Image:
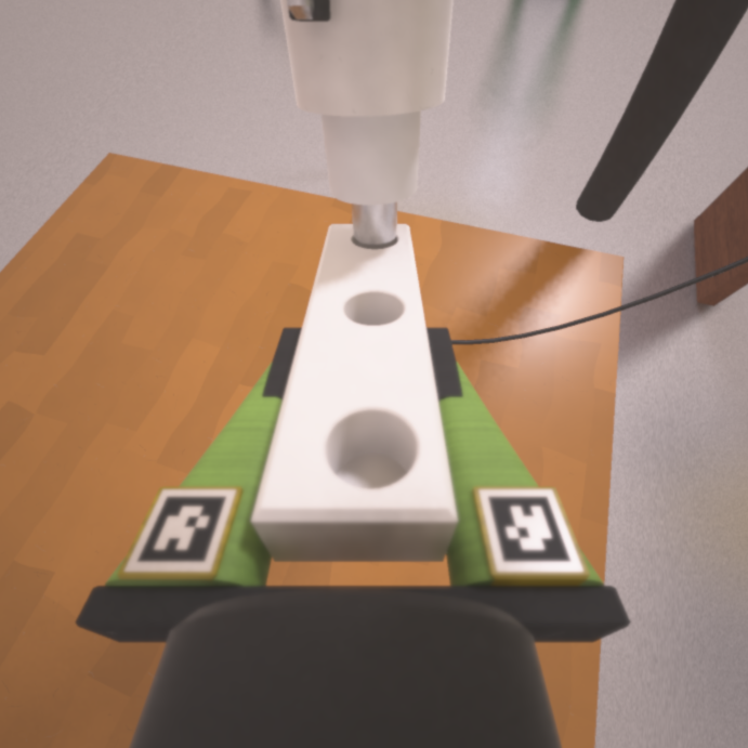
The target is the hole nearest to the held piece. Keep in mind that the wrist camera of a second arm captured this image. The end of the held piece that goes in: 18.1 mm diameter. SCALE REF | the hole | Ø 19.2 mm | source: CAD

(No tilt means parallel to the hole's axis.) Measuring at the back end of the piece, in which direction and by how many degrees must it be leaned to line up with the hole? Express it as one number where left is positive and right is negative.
-2°
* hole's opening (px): [375, 238]
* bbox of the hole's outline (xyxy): [352, 229, 397, 248]
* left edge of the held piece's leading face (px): [354, 235]
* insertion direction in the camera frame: [0.00, 0.73, 0.68]
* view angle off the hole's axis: 67 deg
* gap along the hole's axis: 1.4 mm
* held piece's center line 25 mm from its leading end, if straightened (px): [374, 168]
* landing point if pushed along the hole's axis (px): [375, 238]
